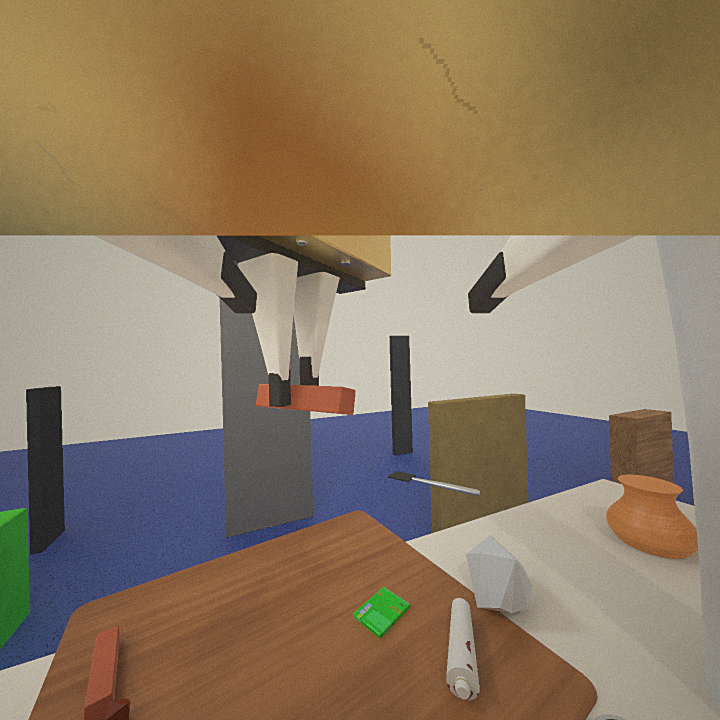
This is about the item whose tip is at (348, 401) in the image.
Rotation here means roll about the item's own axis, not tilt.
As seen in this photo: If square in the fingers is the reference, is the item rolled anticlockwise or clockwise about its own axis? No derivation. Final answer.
Clockwise
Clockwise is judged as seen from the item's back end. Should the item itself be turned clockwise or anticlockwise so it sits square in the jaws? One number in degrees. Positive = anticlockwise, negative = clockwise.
-12
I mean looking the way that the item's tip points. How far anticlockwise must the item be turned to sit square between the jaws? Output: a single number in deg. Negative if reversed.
-12
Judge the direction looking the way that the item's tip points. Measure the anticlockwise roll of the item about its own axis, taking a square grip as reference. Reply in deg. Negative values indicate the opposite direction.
+12
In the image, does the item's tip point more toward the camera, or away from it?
Toward
